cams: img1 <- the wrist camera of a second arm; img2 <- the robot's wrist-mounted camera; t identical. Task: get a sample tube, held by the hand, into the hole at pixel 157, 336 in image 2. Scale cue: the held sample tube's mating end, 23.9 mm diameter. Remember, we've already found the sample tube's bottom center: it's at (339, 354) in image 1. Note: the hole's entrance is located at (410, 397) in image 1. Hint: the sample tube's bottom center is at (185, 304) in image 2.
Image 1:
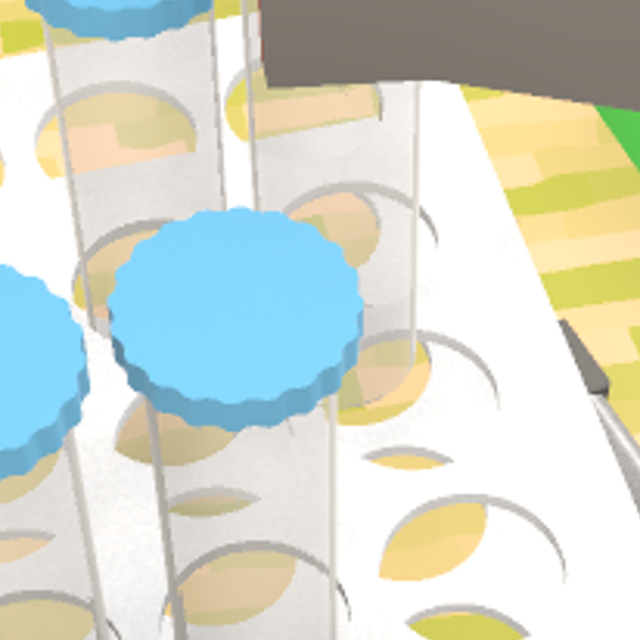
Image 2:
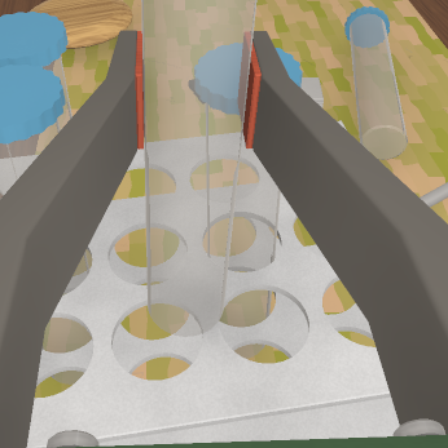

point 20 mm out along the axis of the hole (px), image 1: (414, 315)
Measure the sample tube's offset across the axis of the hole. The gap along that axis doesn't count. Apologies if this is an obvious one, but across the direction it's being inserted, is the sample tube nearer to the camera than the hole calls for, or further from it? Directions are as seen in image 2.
further
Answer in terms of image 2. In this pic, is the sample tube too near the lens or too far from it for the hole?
Too far
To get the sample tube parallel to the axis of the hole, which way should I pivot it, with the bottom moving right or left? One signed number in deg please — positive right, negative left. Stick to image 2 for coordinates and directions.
3.4
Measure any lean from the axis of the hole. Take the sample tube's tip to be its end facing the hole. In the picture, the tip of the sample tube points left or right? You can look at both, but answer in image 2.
left
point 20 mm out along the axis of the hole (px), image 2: (152, 296)
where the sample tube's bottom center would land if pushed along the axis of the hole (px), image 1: (339, 361)
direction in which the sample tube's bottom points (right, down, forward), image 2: [-0.03, 0.79, 0.61]
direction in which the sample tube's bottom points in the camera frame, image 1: [0.00, 0.60, 0.80]
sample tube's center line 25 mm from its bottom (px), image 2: (188, 252)
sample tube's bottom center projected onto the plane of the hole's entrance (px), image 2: (185, 307)
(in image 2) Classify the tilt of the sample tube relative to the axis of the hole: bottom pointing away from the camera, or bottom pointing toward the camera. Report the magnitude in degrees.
0.0°
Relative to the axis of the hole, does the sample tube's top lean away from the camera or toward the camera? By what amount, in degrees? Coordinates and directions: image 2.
0.0°
